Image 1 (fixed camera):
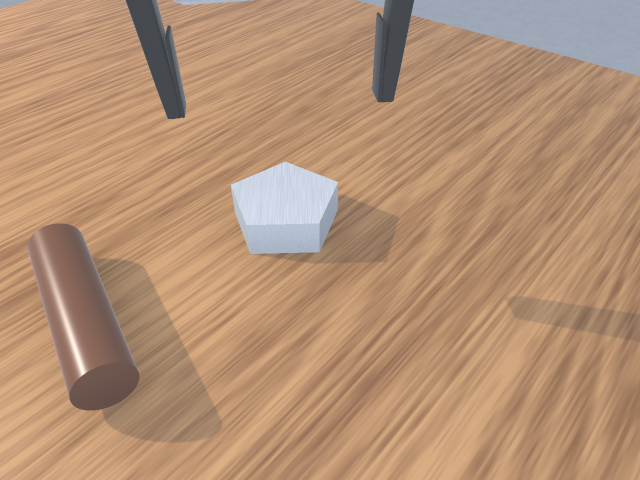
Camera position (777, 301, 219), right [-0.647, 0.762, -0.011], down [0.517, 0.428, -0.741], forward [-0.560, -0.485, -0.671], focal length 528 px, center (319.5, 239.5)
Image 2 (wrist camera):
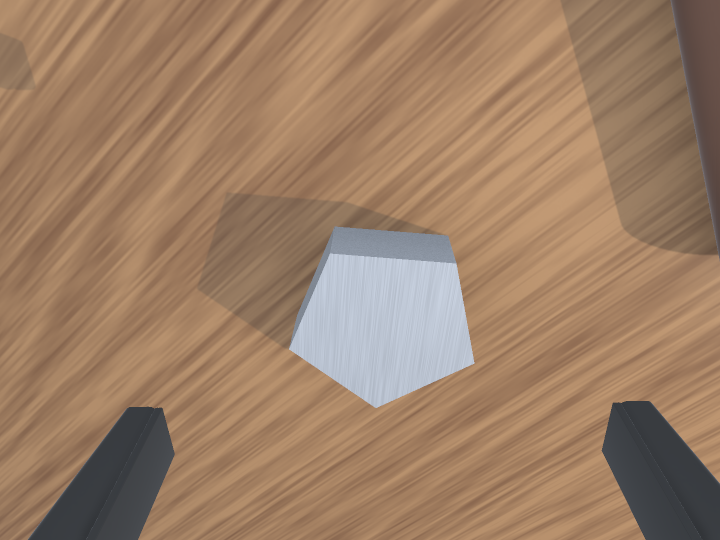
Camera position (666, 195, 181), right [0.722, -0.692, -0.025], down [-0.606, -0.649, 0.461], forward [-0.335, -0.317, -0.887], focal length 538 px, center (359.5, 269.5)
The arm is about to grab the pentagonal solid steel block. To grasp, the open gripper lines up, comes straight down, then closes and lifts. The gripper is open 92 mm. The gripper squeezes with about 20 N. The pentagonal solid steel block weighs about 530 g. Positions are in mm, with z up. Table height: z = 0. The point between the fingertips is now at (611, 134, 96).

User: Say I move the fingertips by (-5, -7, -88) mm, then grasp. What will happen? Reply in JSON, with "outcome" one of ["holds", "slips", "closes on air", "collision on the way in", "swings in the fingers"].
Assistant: {"outcome": "holds"}

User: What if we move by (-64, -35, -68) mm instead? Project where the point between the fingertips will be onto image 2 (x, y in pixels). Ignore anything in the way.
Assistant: (319, 436)

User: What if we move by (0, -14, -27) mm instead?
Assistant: (417, 382)

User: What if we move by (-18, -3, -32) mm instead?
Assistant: (341, 382)

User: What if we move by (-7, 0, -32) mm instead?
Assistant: (363, 355)
